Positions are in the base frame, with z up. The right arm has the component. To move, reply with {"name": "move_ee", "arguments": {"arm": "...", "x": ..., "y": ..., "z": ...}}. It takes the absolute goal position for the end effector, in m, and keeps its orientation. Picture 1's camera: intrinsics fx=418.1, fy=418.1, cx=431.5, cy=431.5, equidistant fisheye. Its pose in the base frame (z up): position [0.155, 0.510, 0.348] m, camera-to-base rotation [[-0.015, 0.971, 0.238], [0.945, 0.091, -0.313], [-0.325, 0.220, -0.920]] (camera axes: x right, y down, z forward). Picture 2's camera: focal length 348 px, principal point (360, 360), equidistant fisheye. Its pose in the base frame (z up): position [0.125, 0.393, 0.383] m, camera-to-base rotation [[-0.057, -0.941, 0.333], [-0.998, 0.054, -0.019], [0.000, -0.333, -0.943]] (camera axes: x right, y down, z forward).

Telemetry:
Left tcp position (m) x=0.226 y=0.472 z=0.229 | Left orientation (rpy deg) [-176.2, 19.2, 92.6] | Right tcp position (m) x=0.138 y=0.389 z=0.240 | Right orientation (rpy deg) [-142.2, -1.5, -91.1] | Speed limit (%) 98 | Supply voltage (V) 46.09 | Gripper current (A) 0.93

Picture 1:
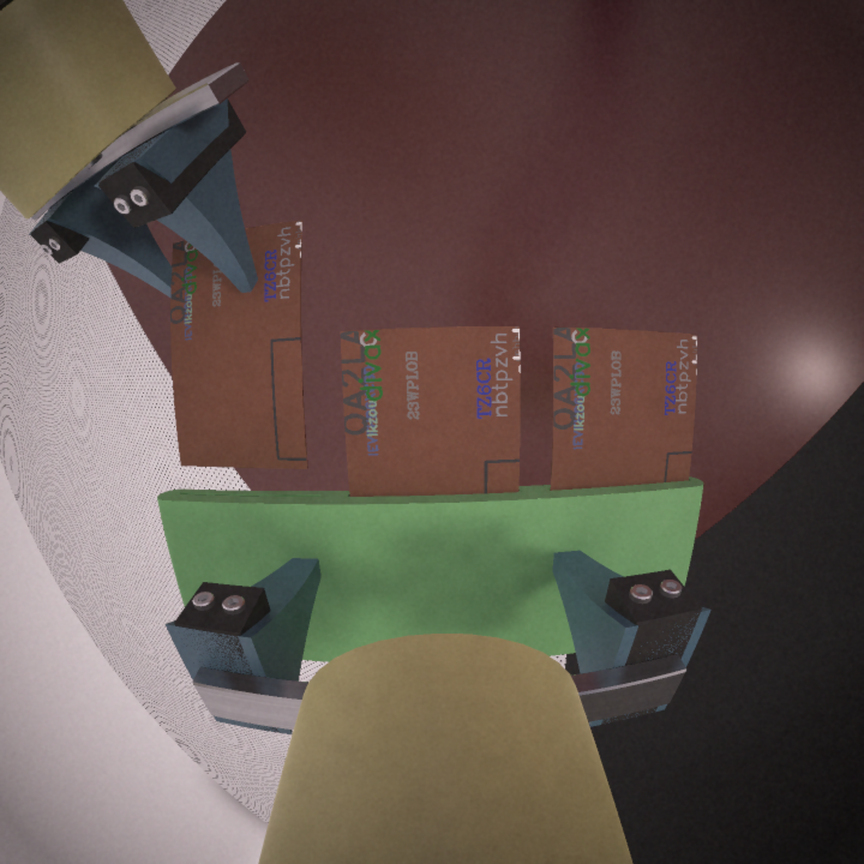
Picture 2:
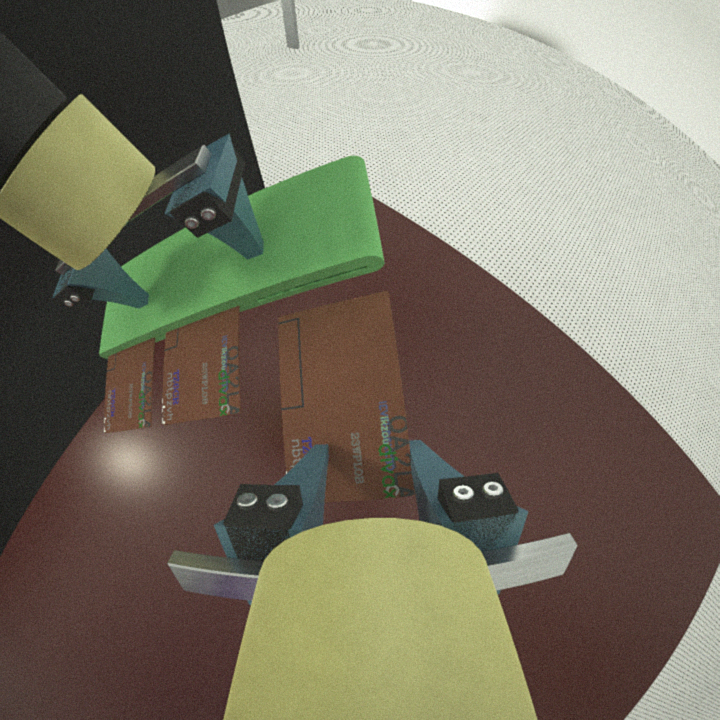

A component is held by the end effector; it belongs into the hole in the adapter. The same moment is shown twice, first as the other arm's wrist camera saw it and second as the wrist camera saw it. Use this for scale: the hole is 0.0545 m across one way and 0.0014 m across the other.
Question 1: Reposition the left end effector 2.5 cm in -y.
{"name": "move_ee", "arguments": {"arm": "left", "x": 0.226, "y": 0.447, "z": 0.229}}
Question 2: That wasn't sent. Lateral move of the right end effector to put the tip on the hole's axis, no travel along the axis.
{"name": "move_ee", "arguments": {"arm": "right", "x": 0.137, "y": 0.398, "z": 0.248}}
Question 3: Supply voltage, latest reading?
46.09 V
